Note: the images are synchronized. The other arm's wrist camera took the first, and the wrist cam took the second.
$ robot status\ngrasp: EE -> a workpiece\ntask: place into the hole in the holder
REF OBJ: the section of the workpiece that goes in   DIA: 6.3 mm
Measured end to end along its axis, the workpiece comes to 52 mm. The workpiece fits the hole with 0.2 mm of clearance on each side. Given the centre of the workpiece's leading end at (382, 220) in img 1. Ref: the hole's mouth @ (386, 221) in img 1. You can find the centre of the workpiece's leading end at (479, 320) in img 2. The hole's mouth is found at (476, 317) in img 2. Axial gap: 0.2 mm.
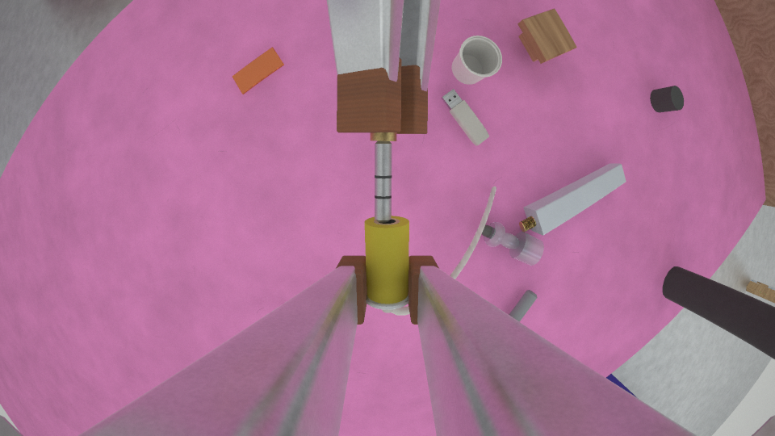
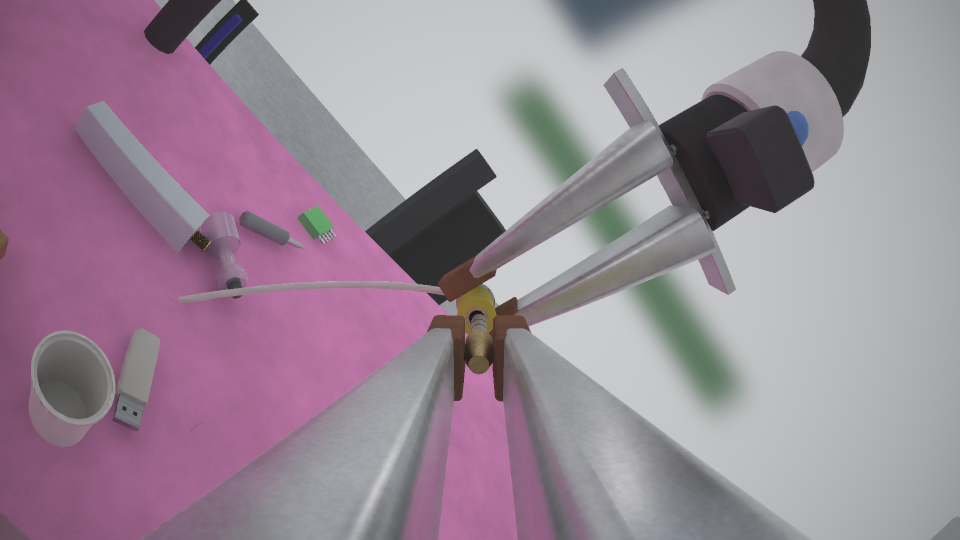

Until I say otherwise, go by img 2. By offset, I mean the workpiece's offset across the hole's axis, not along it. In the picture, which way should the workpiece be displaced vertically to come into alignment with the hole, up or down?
Up

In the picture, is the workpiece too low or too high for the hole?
It's too low in the picture.

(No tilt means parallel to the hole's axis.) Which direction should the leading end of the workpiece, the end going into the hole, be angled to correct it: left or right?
left

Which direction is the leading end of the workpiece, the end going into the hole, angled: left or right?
right

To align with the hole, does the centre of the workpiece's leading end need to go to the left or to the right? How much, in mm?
1 mm left
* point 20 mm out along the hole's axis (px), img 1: (386, 168)
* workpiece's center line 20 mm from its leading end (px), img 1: (383, 168)
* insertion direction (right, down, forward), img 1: [0.01, 0.96, 0.26]
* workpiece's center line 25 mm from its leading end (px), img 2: (478, 338)
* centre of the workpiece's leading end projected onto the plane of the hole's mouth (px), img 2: (479, 320)
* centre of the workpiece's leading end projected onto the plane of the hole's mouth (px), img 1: (382, 221)

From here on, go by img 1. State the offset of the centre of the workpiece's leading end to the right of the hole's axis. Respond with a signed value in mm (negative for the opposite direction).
-1

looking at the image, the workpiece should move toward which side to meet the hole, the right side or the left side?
the right side
